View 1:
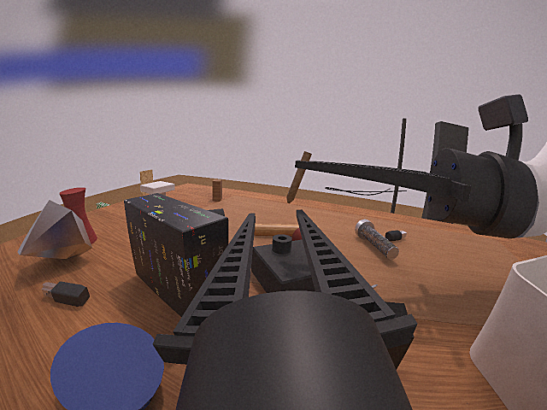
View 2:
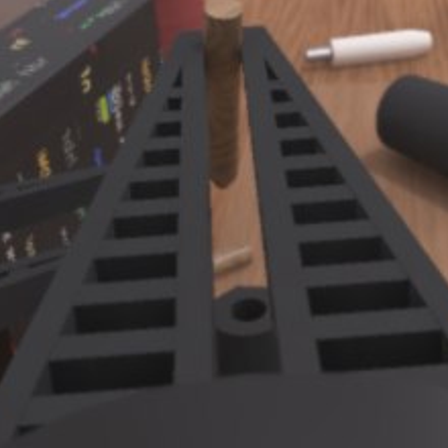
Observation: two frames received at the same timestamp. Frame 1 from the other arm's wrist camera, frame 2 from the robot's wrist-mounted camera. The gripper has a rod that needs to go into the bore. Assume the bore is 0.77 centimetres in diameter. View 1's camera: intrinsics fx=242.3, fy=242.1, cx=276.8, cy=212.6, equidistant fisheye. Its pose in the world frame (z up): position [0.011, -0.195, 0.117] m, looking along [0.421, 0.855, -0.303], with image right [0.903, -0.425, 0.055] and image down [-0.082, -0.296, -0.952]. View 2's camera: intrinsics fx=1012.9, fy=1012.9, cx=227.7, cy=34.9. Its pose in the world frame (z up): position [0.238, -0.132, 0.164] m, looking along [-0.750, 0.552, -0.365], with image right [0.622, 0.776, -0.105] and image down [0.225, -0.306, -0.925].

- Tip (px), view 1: (288, 203)
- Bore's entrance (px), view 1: (282, 238)
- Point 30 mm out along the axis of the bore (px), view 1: (284, 203)
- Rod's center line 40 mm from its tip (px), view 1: (307, 155)
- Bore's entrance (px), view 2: (248, 309)
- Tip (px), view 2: (222, 185)
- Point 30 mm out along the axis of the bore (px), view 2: (233, 181)
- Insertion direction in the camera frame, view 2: [0.10, 0.93, 0.37]
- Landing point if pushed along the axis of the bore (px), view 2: (238, 320)
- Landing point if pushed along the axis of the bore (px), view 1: (285, 239)

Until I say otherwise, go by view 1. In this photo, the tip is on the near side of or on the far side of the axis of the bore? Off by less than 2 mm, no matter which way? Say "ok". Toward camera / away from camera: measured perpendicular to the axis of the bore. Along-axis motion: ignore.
Near side

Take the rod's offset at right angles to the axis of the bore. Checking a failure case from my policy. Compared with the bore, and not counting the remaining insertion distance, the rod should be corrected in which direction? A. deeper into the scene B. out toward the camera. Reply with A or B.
A

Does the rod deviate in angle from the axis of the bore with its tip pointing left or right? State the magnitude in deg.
Left, 17°

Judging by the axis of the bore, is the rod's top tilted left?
No

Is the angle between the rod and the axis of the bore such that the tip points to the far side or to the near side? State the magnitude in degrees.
Near side, 4°

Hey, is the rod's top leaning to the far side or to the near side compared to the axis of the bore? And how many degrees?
Far side, 4°

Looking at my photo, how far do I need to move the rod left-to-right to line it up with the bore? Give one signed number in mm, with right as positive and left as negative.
-3 mm

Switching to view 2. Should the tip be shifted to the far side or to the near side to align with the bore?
Far side

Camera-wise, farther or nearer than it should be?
Nearer
